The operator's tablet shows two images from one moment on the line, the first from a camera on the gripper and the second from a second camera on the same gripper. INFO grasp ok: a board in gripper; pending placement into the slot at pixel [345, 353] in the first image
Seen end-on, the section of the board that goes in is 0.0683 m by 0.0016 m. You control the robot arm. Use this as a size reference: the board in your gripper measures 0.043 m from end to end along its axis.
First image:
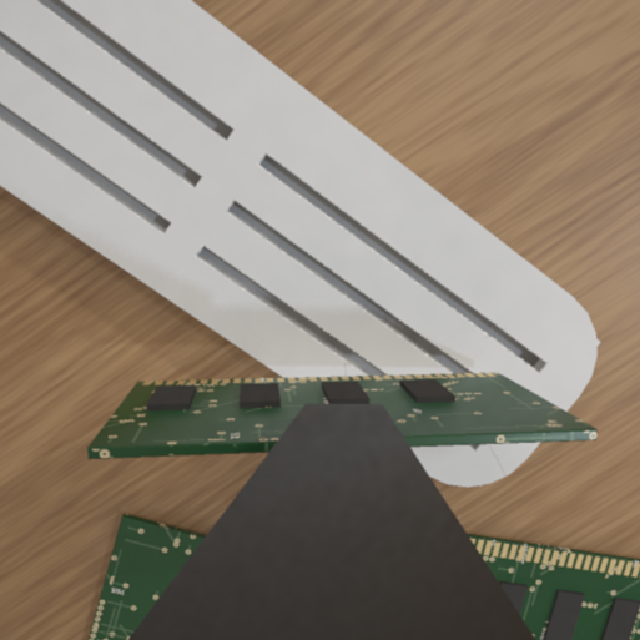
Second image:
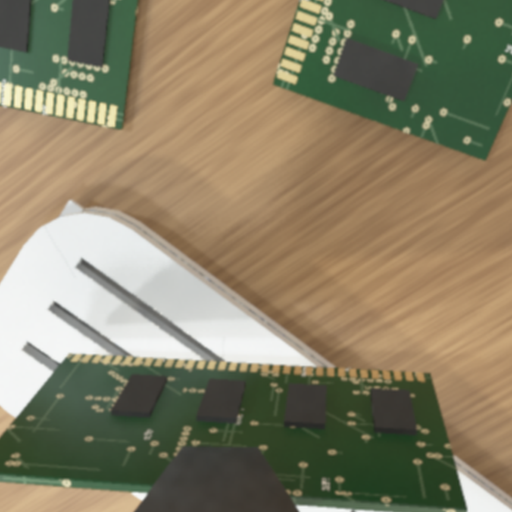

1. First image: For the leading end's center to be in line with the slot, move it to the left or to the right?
Right

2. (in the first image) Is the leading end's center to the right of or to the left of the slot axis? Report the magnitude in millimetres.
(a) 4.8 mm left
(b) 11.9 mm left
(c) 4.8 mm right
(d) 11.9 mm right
a

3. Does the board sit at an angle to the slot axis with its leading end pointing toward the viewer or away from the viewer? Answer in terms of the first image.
Away

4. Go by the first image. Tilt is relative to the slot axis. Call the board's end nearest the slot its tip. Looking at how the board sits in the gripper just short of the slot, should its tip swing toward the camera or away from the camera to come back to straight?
Its tip should swing 5° toward the camera.

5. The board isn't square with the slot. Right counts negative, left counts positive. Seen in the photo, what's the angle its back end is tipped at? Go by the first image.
-5°

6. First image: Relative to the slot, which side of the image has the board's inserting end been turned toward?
Left

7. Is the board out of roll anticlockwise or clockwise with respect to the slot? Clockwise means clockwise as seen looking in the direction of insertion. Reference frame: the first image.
Anticlockwise

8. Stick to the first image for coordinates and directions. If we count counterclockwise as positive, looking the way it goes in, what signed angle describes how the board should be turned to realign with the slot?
-36°

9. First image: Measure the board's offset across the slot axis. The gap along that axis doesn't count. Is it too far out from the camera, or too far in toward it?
Too far out from the camera, 2.6 mm.

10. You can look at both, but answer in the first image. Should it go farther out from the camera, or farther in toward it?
Farther in toward the camera, 2.6 mm.
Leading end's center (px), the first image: [323, 380]
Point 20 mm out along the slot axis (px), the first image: [350, 382]
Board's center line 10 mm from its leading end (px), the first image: [328, 391]
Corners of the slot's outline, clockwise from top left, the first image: [205, 247], [480, 440], [473, 449], [198, 257]
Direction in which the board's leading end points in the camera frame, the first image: [-0.13, -0.17, 0.98]
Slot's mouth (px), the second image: [222, 366]
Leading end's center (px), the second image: [244, 365]
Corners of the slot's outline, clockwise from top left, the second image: [84, 259], [356, 455], [349, 463], [77, 269]
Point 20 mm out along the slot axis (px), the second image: [216, 403]
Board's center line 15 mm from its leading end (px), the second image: [234, 402]
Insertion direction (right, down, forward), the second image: [0.05, -0.37, 0.93]
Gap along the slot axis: 8.5 mm
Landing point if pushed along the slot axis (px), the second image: [245, 351]
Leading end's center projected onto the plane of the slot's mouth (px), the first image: [323, 368]
